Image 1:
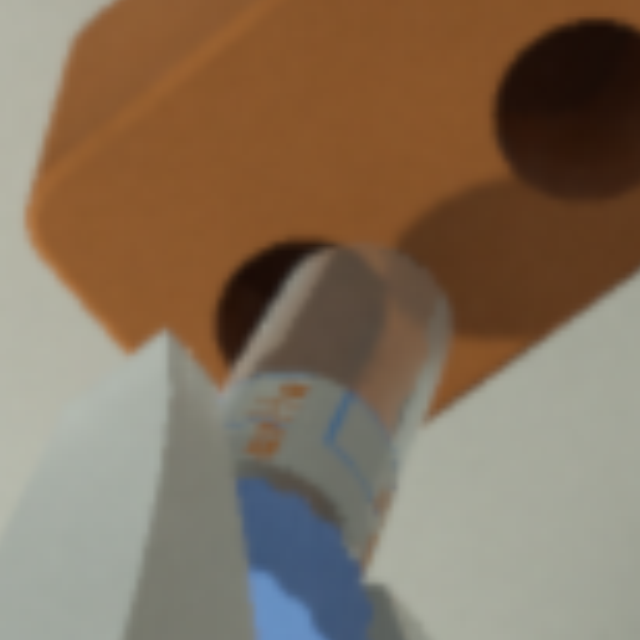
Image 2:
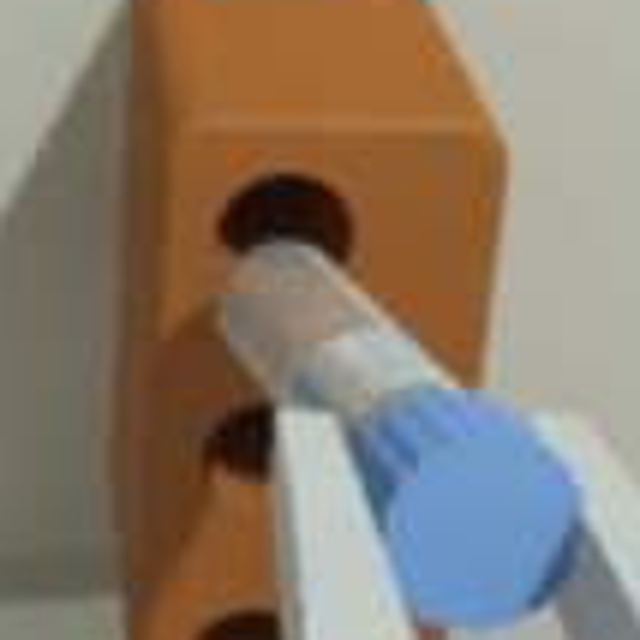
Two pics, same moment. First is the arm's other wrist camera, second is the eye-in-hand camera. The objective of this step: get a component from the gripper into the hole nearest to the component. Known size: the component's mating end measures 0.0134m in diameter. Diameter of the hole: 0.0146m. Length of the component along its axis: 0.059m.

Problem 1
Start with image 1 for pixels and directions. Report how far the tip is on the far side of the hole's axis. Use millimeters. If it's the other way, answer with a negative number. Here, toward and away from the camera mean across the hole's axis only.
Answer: -1.6
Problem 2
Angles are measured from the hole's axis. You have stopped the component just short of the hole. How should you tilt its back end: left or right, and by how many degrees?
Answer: Right, 12.7°
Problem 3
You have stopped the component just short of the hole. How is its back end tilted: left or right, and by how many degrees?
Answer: Left, 12.7°
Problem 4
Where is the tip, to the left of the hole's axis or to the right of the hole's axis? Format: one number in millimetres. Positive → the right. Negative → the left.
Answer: 4.7
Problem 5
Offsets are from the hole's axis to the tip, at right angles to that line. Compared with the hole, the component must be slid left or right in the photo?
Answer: Left
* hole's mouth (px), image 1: (305, 324)
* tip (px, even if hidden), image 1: (366, 321)
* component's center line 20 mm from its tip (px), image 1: (318, 417)
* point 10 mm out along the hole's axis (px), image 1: (310, 369)
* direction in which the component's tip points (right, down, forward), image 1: [0.33, -0.33, 0.88]
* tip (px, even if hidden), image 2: (277, 301)
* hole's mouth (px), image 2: (284, 235)
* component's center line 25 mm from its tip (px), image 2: (351, 384)
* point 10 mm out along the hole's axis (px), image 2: (296, 279)
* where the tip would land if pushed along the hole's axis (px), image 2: (271, 277)
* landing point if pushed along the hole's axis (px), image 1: (361, 297)
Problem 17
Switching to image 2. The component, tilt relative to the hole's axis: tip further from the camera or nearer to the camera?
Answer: further
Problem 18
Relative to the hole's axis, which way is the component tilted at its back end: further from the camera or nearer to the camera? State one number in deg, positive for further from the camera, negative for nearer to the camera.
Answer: -7.1
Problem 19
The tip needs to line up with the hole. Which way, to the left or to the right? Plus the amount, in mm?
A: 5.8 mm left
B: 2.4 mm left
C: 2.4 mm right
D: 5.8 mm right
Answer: C
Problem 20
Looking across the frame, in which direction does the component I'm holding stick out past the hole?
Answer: To the left.
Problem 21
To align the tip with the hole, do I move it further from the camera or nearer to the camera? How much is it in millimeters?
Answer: 4.4 mm nearer
